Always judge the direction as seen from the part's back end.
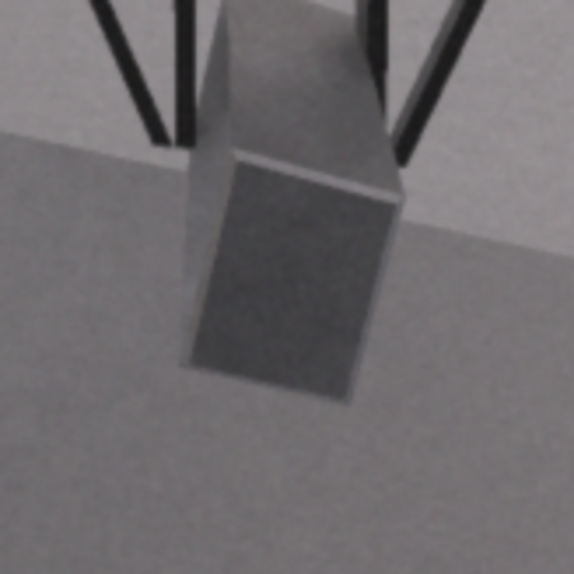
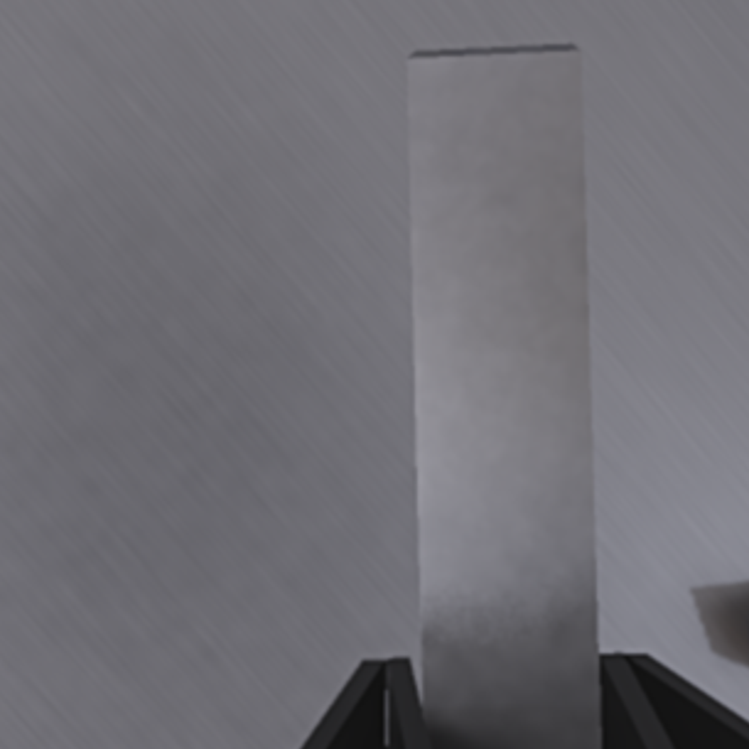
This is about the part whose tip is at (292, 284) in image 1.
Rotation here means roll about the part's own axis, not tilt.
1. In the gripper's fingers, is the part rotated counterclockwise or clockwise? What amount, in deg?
11 degrees counterclockwise
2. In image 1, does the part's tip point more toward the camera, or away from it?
Toward
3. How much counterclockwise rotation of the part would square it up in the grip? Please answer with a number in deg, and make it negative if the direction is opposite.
-11
